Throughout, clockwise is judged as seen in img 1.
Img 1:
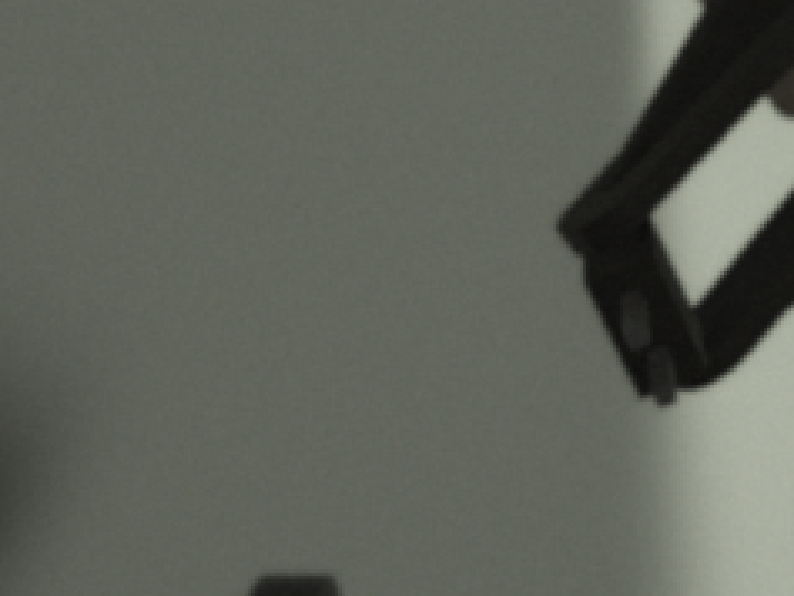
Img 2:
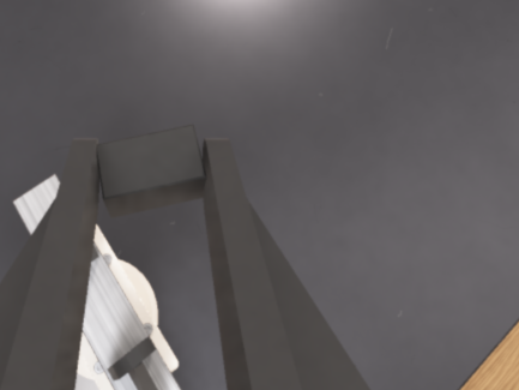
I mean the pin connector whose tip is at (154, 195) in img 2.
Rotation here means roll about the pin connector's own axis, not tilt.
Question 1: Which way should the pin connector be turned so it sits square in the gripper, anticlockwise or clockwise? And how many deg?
Anticlockwise, 11 deg

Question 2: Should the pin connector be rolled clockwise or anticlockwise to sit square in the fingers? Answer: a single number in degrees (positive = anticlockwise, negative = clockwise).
+11
